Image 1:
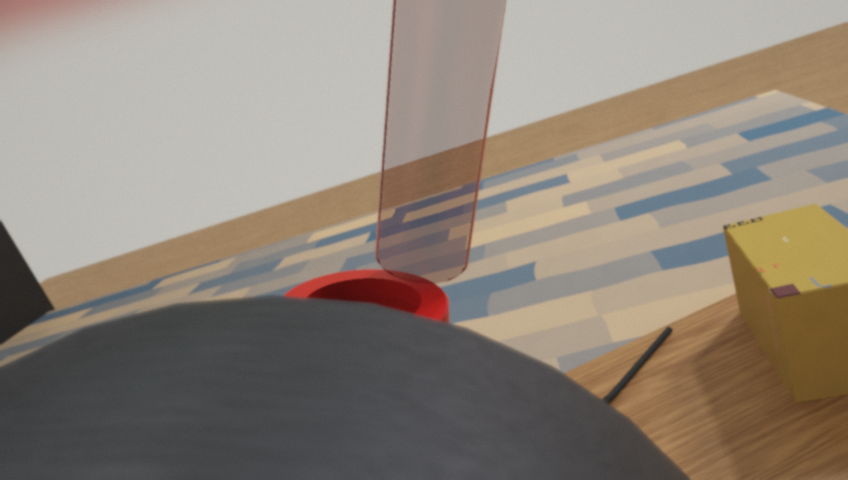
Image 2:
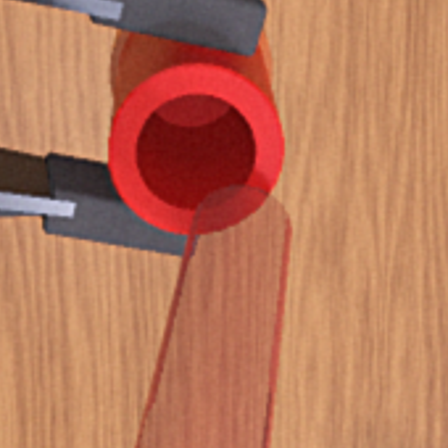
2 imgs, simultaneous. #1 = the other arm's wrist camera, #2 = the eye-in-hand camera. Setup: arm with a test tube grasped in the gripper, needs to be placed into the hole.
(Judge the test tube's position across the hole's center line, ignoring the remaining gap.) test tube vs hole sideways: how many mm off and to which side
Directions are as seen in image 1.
9.8 mm, right

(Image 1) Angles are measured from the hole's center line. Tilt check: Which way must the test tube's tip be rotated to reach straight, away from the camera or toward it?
The tip must be rotated 6° toward the camera.

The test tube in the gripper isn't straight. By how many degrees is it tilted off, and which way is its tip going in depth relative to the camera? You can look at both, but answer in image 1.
6°, tip away from the camera

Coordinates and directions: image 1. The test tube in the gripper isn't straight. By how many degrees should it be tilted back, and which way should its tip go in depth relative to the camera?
6°, tip toward the camera

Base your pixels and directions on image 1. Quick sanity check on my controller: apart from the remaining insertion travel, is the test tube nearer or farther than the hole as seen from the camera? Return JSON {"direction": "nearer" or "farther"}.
{"direction": "farther"}

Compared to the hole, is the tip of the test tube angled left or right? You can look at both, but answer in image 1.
Left.
